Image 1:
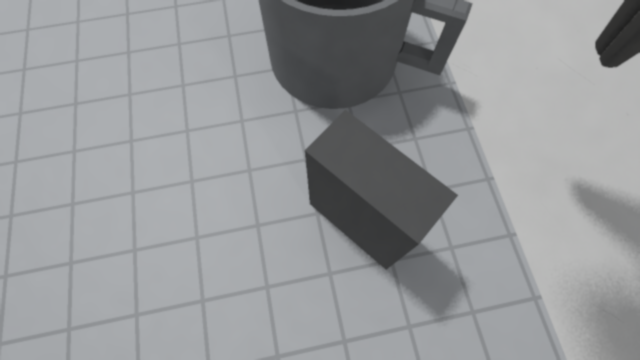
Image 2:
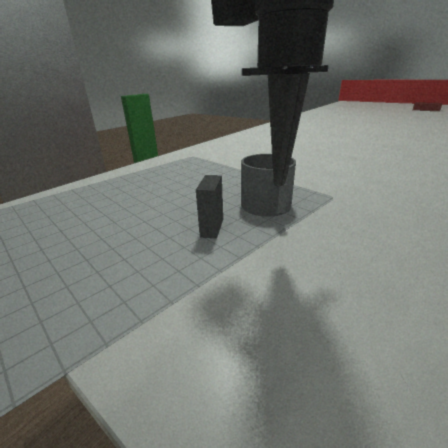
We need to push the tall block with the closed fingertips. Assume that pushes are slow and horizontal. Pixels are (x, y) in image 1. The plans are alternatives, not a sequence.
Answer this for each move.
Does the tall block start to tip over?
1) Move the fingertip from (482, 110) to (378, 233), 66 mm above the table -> Yes
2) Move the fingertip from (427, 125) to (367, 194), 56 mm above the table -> Yes
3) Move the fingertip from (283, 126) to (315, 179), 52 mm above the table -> No
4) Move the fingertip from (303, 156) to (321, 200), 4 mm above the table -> No
